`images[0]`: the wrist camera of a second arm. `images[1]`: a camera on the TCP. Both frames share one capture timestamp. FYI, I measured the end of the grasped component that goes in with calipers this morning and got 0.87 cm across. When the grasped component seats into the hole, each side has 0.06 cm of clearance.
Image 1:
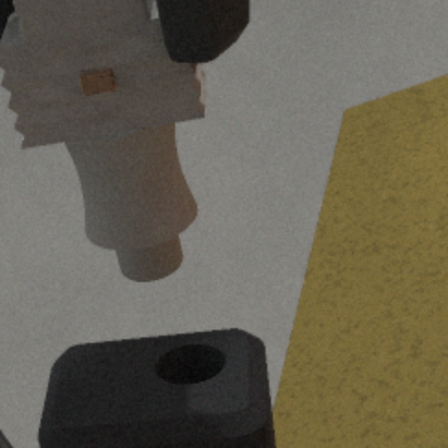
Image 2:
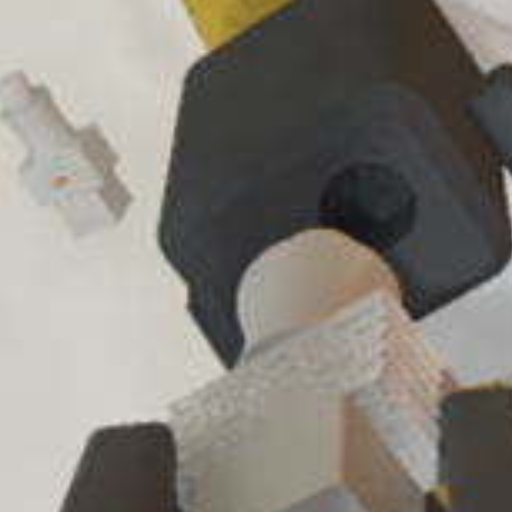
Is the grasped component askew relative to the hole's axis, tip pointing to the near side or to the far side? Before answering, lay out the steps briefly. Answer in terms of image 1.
If it were straight, the grasped component would be seen about 62° from end-on
It's seen about 59° from end-on
Its tail end leans 62 - 59 = 3° to the near side, so its tip points to the far side
Answer: far side

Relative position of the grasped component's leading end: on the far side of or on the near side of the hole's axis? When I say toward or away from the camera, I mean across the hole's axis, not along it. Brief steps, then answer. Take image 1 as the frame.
Image 1: tip at (152, 264), hole at (190, 363)
Image 2: tip at (321, 266), hole at (368, 208)
Let g be the gap along the axis, d the offset away from image 1's camera, and s the offset to the right in image 1
s ≈ -2.9 mm
In image 1 it looks 13.9 mm out along the axis: 0.83 g + 0.55 d + 0.01 s = 13.9
In image 2 it looks 5.4 mm out along the axis: 0.43 g - 0.7 d - 0.57 s = 5.4
Solving: g = 14.4 mm, d = 3.5 mm
Answer: far side

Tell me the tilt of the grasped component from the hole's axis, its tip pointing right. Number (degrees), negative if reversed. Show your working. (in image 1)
Tip at (152, 264)
30 mm back along its center line: (99, 48)
If it were straight, that would be at (113, 42)
The difference has a component of 14.5 px left
At about 8.45 px/mm, that's 14.5 / 8.45 = 1.7 mm
Its tail end leans asin(1.7 / 30) = 3° that way, so its tip points right
Answer: 3

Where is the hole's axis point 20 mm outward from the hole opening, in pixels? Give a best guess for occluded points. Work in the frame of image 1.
(170, 235)

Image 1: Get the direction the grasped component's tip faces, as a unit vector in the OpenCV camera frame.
[0.19, 0.73, 0.66]

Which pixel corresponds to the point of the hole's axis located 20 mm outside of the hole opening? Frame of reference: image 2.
(370, 301)

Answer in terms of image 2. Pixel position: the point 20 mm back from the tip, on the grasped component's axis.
(315, 384)

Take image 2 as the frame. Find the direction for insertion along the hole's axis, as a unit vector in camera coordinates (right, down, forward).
[0.01, -0.52, 0.85]

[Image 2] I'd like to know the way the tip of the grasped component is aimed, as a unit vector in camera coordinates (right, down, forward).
[0.03, -0.58, 0.81]

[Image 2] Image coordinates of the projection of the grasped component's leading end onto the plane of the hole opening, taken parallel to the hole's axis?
(323, 201)

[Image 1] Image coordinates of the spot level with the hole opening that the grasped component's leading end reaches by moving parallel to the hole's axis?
(167, 353)
